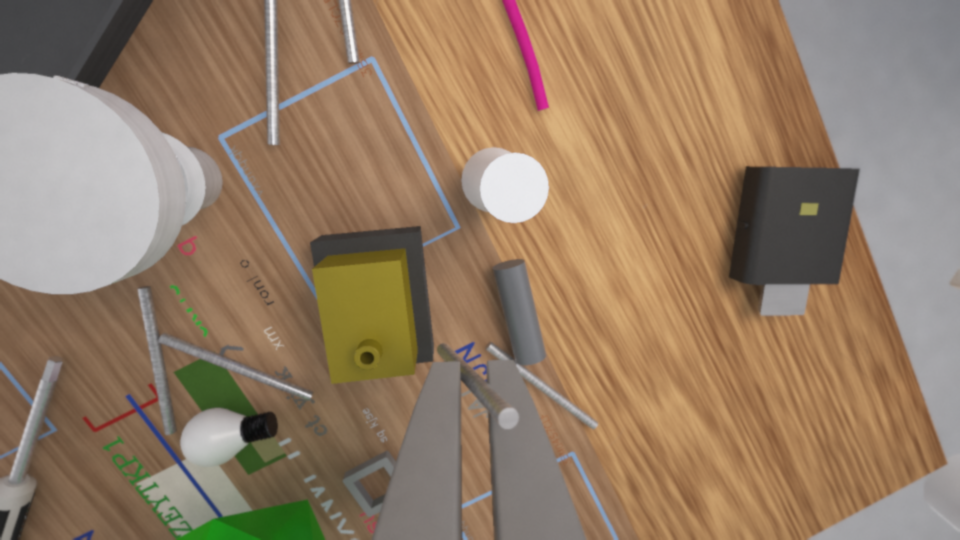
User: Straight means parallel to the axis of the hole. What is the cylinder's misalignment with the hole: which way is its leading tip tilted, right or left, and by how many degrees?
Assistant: Left, 9 degrees

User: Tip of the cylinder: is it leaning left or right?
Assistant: Left.

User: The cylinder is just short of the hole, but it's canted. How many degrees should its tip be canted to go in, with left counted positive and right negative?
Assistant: -9°

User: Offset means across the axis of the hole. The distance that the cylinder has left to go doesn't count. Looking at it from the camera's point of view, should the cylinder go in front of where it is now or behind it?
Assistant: behind

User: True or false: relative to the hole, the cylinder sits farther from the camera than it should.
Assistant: False

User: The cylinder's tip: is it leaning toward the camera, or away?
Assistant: away

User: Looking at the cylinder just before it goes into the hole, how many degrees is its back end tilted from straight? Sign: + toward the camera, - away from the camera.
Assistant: +12°

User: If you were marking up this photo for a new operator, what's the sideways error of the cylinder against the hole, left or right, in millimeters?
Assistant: Right, 26.5 mm
